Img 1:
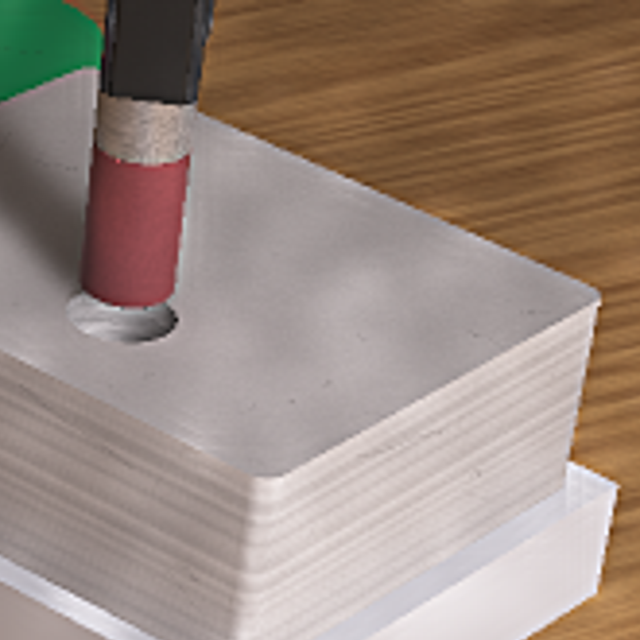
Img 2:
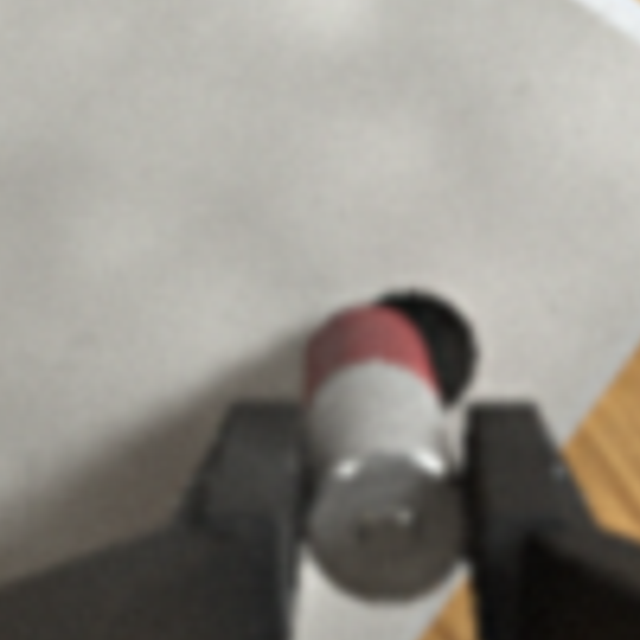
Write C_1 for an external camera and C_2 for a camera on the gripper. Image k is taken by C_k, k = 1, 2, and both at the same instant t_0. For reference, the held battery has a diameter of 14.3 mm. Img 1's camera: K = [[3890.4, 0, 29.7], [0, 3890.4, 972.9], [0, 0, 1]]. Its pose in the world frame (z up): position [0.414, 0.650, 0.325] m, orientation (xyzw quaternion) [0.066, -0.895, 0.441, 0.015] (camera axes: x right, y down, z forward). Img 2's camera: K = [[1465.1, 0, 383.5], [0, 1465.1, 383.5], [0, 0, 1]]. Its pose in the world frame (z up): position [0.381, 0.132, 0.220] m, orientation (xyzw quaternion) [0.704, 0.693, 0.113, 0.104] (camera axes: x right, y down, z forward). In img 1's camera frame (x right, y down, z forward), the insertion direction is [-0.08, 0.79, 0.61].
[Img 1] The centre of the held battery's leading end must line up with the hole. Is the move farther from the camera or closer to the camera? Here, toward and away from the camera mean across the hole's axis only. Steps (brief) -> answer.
Img 1: tip at (126, 285), hole at (121, 315)
Img 2: tip at (364, 362), hole at (409, 357)
Let g be the gap along the axis, d the offset away from img 1's camera, and s the offset to the right in img 1
s ≈ 0.2 mm
In img 1 it looks 4.4 mm out along the axis: 0.88 g + 0.47 d = 4.4
In img 2 it looks -5.3 mm across the axis (right is positive): -1.0 d + 0.06 s = -5.3
Solving: g = 2.2 mm, d = 5.3 mm
=> closer
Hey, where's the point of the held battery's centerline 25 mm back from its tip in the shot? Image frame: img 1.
(143, 132)
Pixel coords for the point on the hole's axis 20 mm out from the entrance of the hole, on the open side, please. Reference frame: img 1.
(135, 191)
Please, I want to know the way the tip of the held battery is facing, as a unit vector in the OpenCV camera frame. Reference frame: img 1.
[-0.08, 0.76, 0.64]
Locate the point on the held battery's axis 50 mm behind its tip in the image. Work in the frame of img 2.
(388, 531)
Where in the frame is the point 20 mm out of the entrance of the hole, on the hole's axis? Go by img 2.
(415, 411)
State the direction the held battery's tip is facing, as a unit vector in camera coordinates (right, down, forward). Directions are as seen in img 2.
[-0.05, -0.30, 0.95]
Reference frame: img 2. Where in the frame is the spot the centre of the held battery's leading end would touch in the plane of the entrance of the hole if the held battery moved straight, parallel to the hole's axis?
(364, 357)
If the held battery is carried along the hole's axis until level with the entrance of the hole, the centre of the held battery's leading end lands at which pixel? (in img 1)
(125, 298)
